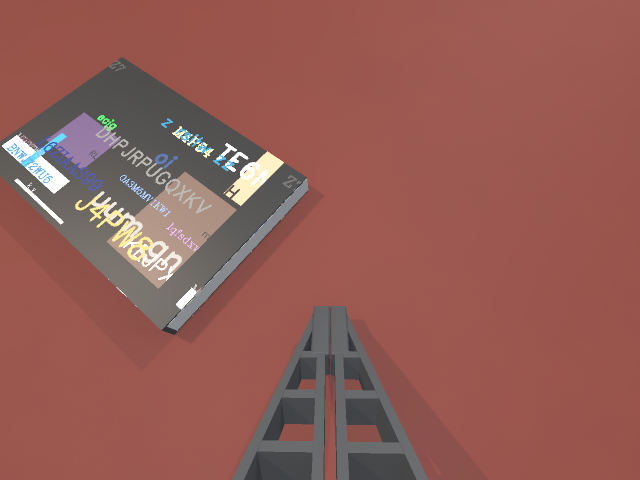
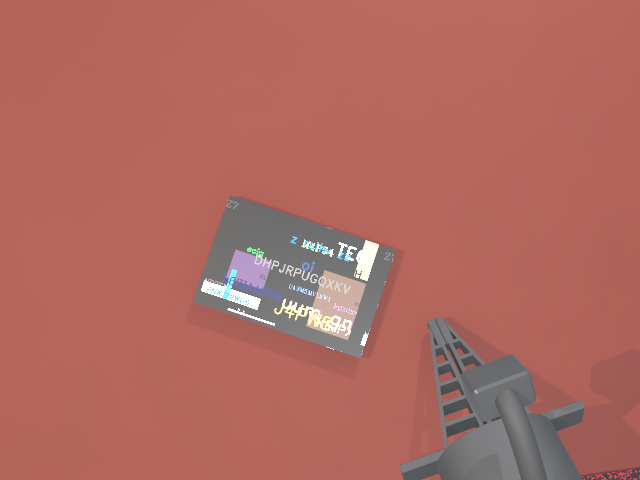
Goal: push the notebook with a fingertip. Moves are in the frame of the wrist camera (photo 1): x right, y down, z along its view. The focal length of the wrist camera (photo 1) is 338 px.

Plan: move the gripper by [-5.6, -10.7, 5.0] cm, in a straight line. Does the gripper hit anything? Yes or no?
Yes
